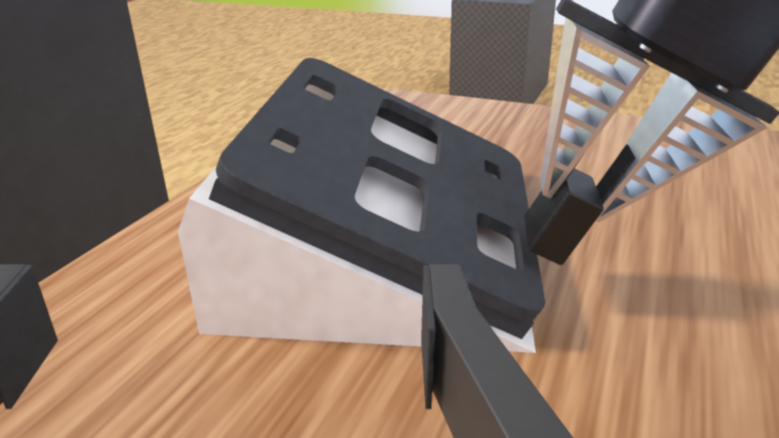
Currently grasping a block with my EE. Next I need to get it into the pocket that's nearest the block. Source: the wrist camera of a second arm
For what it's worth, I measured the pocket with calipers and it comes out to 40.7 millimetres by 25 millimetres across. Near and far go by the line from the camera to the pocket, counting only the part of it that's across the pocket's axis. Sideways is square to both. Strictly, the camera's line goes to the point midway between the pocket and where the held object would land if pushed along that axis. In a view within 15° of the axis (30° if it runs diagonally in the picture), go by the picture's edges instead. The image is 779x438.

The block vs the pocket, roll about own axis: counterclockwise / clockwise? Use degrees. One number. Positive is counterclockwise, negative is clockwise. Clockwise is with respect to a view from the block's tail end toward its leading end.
-1

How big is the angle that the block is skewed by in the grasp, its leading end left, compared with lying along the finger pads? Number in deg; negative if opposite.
0

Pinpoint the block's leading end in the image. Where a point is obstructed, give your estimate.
(542, 240)

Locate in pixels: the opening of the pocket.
(499, 240)

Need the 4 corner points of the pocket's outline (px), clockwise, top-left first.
(476, 210), (519, 230), (525, 273), (477, 251)

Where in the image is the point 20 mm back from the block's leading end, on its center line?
(564, 207)

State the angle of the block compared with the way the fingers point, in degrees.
0

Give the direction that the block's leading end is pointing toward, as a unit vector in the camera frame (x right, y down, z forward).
[-0.42, 0.77, 0.48]

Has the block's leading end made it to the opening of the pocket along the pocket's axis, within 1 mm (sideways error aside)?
no

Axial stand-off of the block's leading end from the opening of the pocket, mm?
11.6 mm

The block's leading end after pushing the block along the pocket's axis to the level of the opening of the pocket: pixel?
(529, 258)
